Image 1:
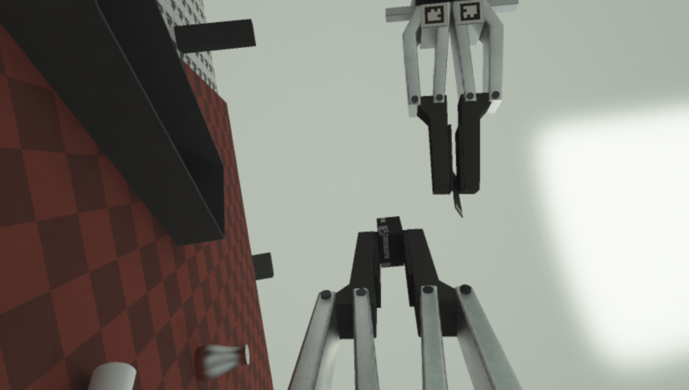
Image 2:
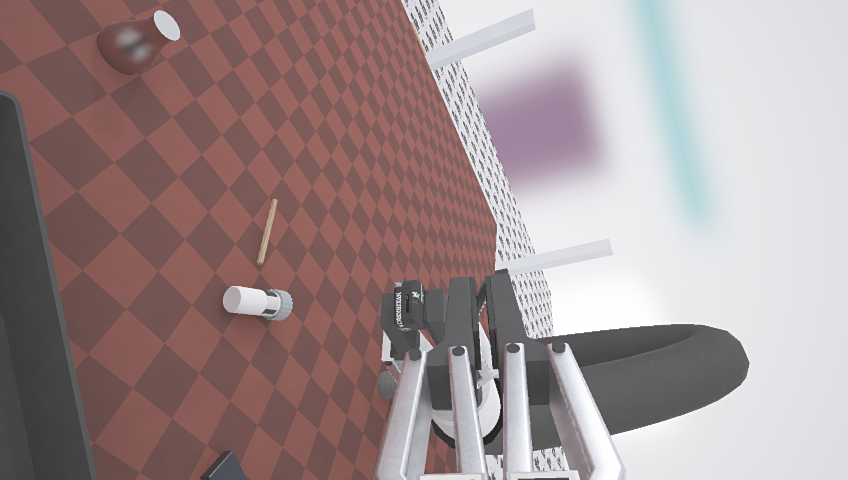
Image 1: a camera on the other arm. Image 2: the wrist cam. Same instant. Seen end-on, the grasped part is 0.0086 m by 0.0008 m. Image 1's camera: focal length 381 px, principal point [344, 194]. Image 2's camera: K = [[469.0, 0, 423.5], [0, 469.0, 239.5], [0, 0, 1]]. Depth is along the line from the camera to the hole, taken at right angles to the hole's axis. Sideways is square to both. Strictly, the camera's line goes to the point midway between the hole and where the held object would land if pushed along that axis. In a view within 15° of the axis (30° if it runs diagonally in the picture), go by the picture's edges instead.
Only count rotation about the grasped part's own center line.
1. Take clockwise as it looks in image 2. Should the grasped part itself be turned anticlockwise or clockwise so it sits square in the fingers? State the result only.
anticlockwise
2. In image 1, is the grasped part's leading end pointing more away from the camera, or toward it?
toward
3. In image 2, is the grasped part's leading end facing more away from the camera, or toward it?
away
